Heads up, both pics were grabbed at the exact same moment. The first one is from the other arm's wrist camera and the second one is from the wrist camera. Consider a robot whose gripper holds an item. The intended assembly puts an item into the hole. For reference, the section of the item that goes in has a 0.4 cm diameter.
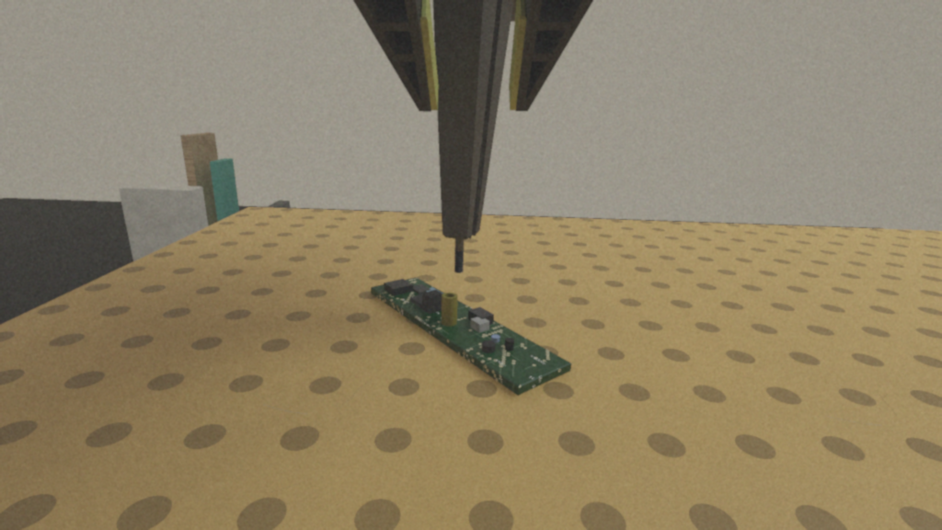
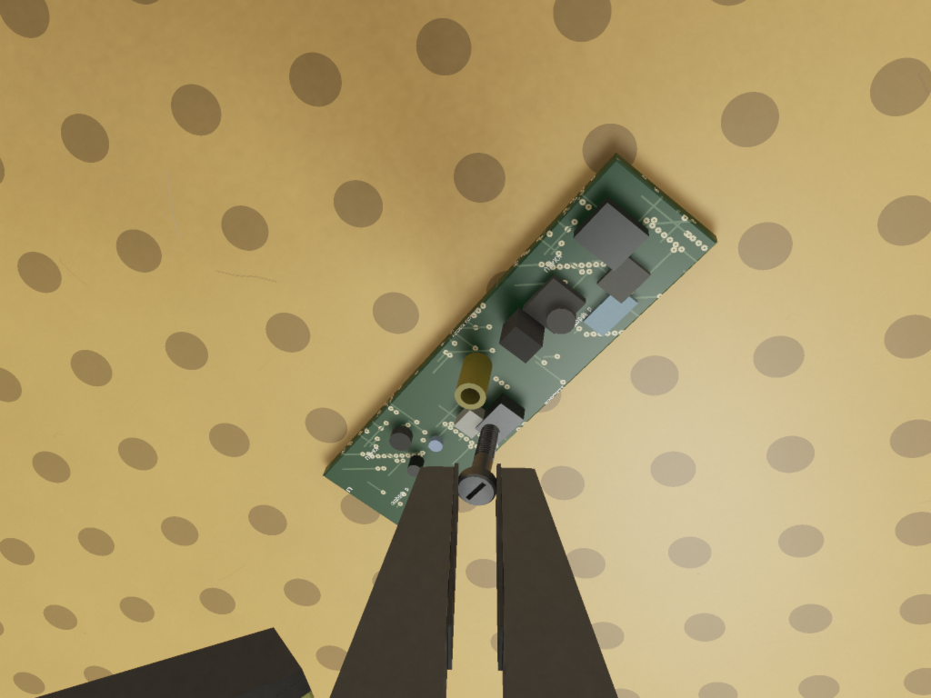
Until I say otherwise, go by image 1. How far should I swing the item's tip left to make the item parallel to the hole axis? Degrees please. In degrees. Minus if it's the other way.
+0.5
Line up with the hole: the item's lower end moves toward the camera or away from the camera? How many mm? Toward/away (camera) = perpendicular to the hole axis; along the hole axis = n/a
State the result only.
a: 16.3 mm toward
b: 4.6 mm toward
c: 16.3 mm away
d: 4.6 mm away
b
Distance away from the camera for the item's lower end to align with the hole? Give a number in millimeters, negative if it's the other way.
-4.6
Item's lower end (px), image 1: (458, 271)
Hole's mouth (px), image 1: (449, 295)
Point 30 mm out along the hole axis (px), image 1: (451, 225)
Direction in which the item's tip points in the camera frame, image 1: [-0.03, 0.94, 0.35]
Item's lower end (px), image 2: (490, 431)
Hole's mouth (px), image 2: (470, 396)
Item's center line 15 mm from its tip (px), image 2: (479, 476)
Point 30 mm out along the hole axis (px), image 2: (449, 486)
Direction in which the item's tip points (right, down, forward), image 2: [0.17, -0.51, 0.84]
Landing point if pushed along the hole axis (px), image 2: (495, 406)
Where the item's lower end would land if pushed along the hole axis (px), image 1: (458, 291)
